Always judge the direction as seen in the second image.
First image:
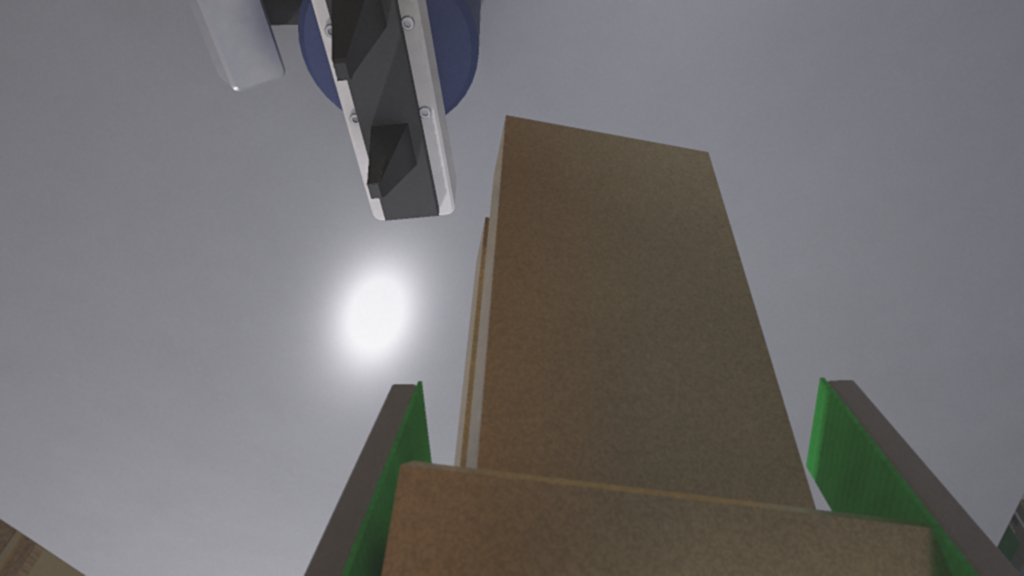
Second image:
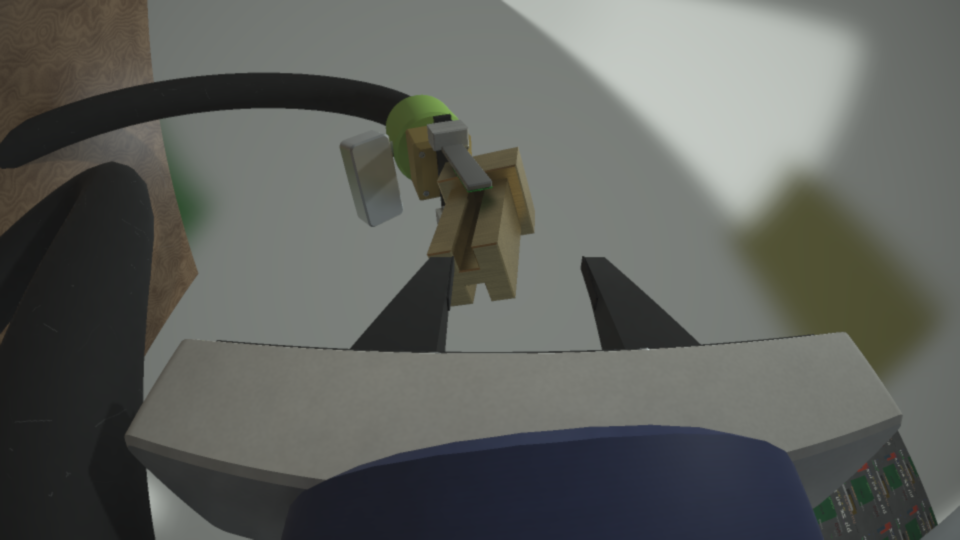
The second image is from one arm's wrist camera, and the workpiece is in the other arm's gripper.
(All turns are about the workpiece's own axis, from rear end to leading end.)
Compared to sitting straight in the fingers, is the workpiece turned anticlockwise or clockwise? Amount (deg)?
anticlockwise, 15°

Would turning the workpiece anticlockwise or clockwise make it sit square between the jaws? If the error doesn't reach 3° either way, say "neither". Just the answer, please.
clockwise

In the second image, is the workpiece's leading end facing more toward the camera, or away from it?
toward
